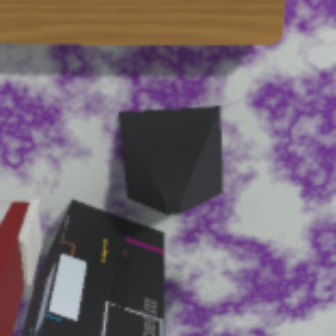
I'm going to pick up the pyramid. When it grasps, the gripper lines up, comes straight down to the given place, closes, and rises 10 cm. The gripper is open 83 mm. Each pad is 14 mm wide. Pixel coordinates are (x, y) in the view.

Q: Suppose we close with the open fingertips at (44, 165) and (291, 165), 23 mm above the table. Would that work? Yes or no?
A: Yes
